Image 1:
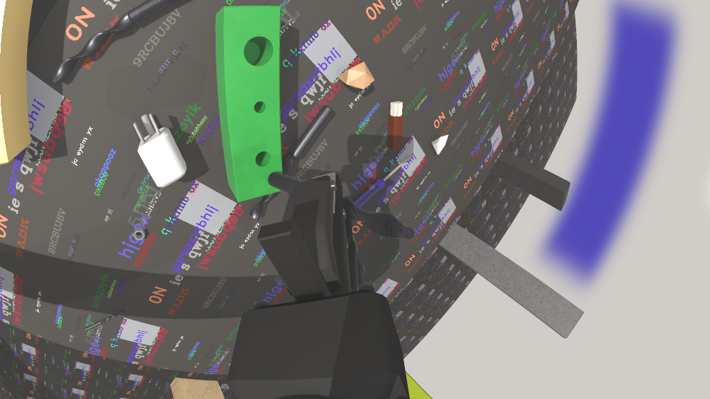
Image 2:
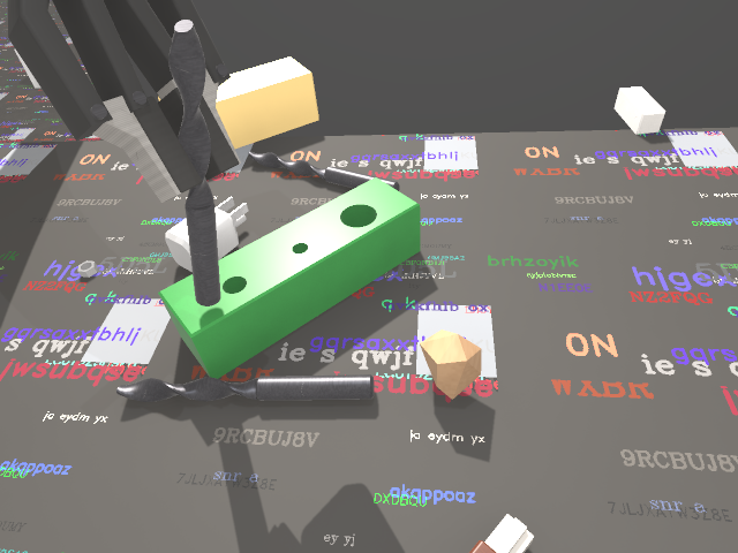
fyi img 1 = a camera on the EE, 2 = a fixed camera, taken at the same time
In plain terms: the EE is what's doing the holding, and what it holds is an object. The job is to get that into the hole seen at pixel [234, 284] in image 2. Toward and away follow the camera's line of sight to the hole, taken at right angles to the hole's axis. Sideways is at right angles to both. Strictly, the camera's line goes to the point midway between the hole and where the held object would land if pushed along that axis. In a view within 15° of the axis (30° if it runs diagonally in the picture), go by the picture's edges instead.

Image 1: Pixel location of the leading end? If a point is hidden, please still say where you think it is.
(273, 178)
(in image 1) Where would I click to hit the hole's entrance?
(263, 159)
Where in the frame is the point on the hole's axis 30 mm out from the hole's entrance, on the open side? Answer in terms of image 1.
(277, 174)
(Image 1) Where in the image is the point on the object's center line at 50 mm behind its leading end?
(311, 194)
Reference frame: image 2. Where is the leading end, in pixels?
(208, 298)
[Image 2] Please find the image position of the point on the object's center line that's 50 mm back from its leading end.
(200, 214)
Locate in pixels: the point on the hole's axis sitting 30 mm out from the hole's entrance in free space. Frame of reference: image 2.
(217, 238)
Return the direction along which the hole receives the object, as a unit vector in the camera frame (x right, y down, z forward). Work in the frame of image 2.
[0.08, 0.71, 0.70]
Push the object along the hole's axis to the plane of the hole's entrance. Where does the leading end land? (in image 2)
(211, 306)
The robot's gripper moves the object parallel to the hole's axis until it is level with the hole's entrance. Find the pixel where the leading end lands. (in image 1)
(271, 176)
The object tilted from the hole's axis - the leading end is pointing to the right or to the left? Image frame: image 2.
left
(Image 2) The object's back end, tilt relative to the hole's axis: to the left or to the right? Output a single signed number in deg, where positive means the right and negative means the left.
12
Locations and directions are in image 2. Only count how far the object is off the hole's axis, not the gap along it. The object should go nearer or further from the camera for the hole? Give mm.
Further, 9 mm.
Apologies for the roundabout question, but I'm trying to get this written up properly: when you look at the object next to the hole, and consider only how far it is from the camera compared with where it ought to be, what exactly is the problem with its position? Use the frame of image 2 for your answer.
It's too close to the camera
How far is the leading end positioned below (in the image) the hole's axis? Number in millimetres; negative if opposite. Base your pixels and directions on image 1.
16
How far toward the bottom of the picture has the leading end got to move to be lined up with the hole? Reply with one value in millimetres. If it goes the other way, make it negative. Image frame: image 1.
-16
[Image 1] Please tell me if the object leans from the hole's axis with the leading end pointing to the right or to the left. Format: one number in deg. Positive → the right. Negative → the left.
-8
